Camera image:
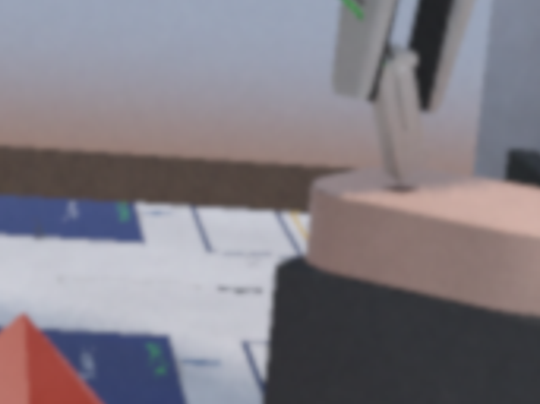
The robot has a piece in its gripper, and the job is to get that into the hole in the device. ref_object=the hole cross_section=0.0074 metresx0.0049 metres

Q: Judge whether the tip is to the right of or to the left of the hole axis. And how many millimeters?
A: right, 0.6 mm
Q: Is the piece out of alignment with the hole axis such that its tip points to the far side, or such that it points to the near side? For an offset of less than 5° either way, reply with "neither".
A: far side
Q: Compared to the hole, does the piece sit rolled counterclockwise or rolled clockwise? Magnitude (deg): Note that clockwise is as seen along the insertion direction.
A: Hard to tell from this view: probably between 32° clockwise and 6° counterclockwise. A closer look or another angle would help.
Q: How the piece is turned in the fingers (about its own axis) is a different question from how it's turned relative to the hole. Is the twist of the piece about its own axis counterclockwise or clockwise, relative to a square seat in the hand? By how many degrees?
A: Unclear from this view: probably between 14° clockwise and 24° counterclockwise. A closer look or another angle would help.
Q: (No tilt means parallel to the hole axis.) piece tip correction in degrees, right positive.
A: -12
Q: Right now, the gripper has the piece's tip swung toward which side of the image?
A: Right
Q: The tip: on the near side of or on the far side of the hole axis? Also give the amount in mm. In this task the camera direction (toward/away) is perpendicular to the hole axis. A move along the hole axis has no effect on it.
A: Can't tell exactly from this view: probably between 3.0 mm to the near side and 10.0 mm to the far side. I'd look again from closer, or from another side.
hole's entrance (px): (400,189)
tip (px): (406,167)
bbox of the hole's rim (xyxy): [378, 184, 422, 194]
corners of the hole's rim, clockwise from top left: (378,189), (398,184), (422,189), (402,194)
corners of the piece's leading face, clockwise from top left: (383,172), (412,151), (429,162), (400,183)
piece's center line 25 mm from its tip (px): (387,61)
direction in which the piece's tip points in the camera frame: [0.16, 0.71, 0.69]
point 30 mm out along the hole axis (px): (417,19)
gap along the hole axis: 3.1 mm
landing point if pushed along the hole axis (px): (404,184)
